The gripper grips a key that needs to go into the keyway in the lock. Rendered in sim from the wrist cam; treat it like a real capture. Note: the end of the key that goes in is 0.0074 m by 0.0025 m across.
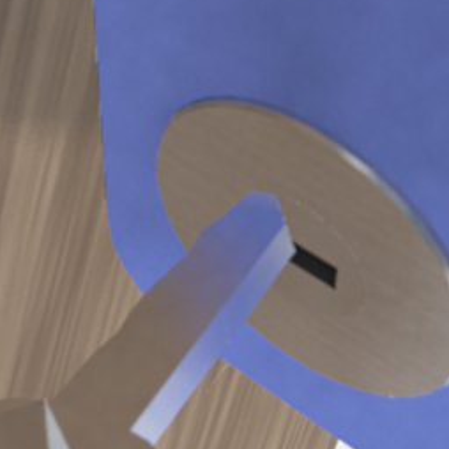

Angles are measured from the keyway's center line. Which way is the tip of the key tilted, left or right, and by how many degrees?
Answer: Left, 4 degrees
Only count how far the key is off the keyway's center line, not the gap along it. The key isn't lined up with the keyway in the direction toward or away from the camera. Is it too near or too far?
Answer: Too near
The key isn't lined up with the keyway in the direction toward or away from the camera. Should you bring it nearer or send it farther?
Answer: Farther
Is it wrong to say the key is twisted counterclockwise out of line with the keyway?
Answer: No
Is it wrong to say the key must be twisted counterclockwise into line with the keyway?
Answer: Yes
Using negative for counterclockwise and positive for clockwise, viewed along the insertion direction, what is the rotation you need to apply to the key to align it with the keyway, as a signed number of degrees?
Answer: +24°
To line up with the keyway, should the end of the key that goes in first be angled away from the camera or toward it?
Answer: toward
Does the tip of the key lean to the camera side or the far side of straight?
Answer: It leans to the far side, by 6°.
